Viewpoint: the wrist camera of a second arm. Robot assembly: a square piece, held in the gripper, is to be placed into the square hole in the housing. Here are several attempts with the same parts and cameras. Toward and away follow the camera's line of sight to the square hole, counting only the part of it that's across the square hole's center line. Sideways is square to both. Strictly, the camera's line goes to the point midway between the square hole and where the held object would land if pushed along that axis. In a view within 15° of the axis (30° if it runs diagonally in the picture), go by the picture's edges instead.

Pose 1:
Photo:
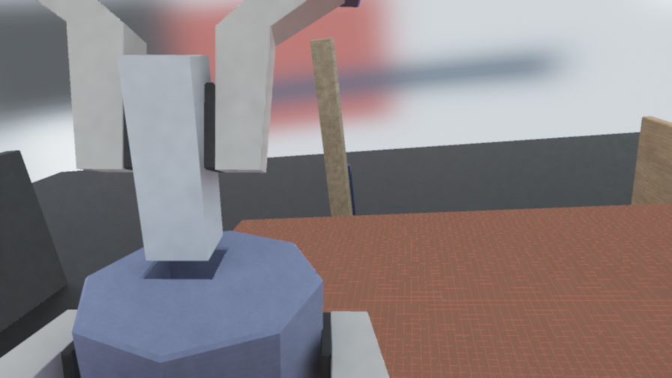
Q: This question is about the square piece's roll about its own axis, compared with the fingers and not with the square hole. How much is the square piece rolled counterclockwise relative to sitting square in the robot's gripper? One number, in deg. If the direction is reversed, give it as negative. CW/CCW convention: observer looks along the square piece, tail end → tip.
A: -2.4
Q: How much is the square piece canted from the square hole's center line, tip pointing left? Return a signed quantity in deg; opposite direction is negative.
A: -0.4
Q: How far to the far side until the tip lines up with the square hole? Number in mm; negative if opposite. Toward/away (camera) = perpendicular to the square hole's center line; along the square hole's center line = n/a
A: -0.1
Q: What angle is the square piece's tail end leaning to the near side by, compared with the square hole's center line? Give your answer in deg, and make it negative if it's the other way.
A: 0.1
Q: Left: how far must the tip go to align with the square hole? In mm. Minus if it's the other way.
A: 0.1

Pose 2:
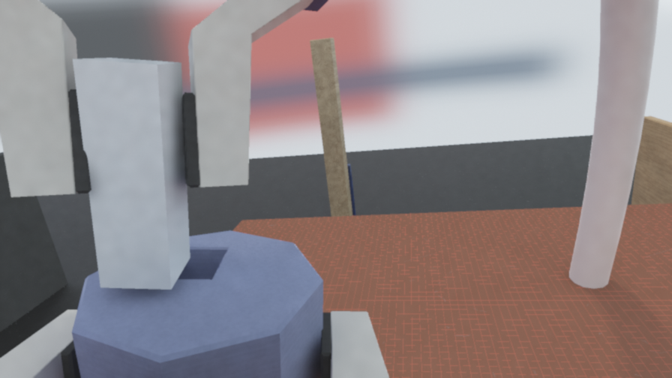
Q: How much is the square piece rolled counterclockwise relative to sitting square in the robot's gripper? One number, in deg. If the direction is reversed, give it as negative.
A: -18.9
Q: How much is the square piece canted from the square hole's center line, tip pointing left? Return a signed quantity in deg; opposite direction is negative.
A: 2.4
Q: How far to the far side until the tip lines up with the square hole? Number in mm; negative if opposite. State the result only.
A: 6.7
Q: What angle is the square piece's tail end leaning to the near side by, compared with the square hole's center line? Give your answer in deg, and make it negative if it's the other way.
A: 1.1
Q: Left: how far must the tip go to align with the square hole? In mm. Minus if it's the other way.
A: -7.7

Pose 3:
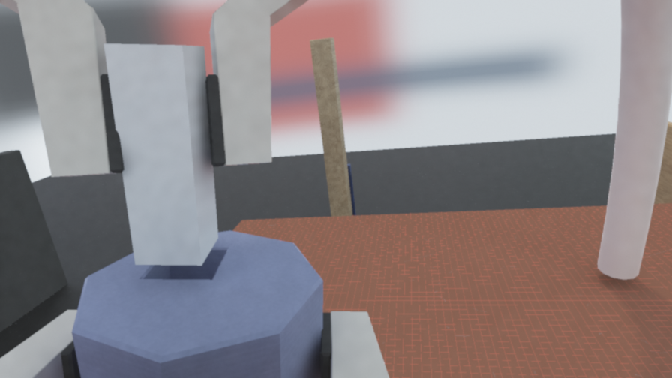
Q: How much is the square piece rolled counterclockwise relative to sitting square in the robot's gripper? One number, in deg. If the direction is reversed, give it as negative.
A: -19.2
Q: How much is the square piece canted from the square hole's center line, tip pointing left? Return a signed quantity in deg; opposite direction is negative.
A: 0.0
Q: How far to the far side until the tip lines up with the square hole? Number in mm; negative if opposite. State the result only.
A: 4.7
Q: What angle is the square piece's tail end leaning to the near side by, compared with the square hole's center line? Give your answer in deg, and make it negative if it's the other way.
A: 0.0
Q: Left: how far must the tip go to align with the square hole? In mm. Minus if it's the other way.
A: -1.4

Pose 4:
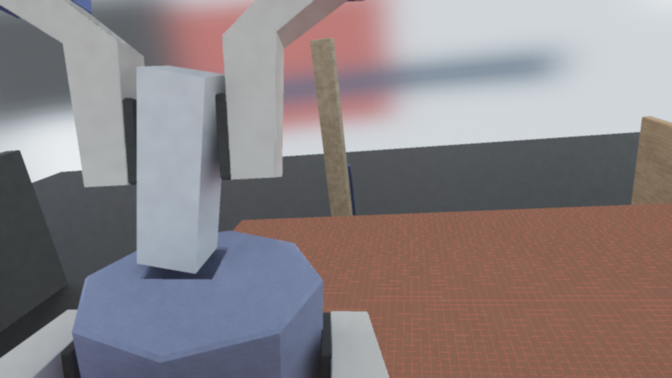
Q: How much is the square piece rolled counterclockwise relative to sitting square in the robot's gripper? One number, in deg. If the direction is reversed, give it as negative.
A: -5.8
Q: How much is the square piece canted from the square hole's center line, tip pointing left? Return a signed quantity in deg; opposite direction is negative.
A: 6.7
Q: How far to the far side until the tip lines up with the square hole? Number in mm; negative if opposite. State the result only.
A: -1.9
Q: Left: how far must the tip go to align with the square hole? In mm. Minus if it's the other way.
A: -1.6
